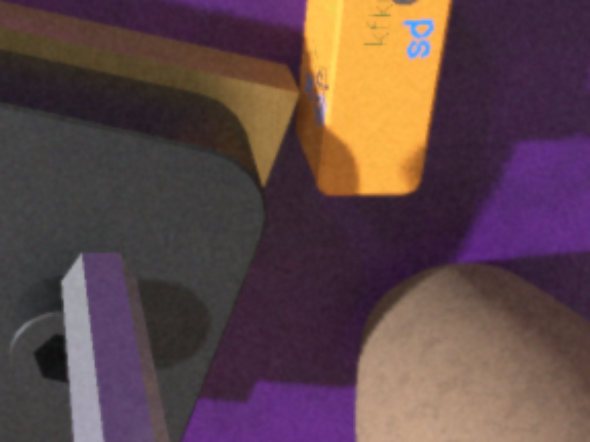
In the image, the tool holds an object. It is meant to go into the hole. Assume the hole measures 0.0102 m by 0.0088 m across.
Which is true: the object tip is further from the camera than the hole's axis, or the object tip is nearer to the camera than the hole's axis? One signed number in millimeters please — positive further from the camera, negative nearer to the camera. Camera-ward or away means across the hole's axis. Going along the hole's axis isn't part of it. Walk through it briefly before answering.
Tip at (99, 279), hole at (65, 359)
Gap along the axis ≈ 13.1 mm
Pushed straight in, it lands at (99, 228)
Its miss has a component of 132.0 px nearer to the camera
Scale that way ≈ 5.69 px/mm
Offset = 132.0 / 5.69 = 23.2 mm
Final answer: -23.2
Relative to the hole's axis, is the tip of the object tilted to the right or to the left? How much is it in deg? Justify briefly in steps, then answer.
Tip at (99, 279)
20 mm back along its center line: (112, 372)
If it were straight, that would be at (98, 375)
The difference has a component of 13.9 px to the right
At about 9.03 px/mm, that's 13.9 / 9.03 = 1.5 mm
Its rear end leans asin(1.5 / 20) = 4° that way, so its tip points to the left
Final answer: 4 degrees left
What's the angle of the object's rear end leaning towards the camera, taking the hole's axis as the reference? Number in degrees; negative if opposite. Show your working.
If it were straight, the object would be seen about 33° from end-on
It's seen about 32° from end-on
Its rear end leans 33 - 32 = 1° nearer to the camera, so its tip points further from the camera
Final answer: 1
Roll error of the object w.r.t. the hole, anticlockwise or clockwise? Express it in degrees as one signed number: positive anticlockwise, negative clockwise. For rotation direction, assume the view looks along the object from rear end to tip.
11
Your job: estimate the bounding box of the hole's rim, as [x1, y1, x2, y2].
[34, 334, 96, 383]
